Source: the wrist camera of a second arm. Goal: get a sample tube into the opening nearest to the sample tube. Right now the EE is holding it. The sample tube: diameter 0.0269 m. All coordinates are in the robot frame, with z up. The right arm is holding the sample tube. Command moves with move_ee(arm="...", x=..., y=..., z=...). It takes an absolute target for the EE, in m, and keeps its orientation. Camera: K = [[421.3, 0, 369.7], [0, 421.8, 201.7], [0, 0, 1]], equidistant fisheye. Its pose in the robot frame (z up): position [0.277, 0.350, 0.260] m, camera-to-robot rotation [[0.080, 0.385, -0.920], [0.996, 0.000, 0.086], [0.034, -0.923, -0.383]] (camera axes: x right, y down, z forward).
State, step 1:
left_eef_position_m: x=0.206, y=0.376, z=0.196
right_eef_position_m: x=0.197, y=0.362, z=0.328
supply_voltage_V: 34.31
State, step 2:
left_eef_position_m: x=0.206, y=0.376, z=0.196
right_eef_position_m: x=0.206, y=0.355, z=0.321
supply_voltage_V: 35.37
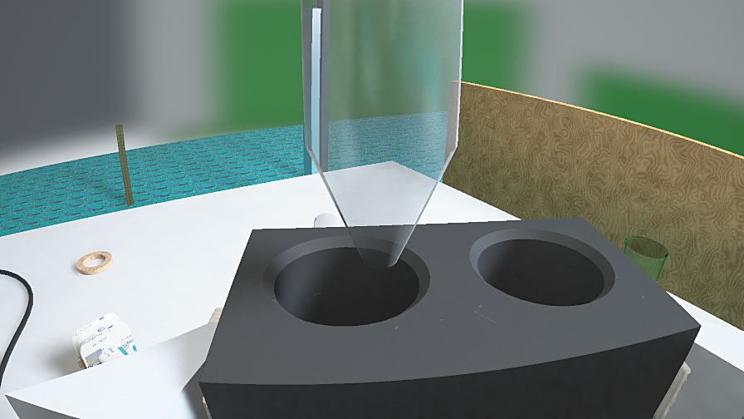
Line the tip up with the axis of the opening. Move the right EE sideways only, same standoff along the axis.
move_ee(arm="right", x=0.206, y=0.348, z=0.321)
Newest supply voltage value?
35.37 V
